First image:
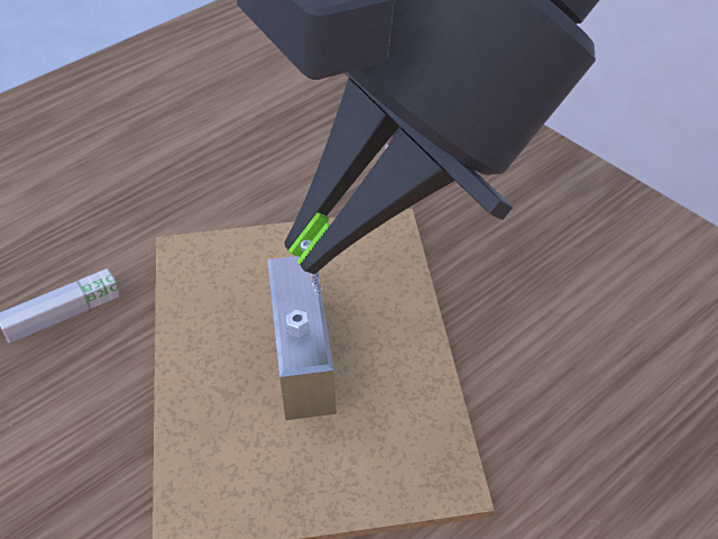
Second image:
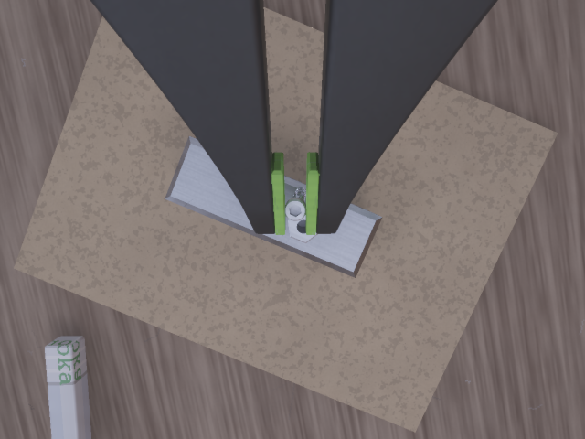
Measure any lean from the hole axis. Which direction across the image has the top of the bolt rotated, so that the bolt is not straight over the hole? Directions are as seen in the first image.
Left

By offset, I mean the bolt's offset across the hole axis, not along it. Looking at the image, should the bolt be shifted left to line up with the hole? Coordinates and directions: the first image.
Yes

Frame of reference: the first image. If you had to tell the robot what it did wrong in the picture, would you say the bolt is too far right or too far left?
I'd say it's too far right.

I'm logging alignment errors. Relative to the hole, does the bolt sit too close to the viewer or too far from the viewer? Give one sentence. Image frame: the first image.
It sits too far from the viewer.
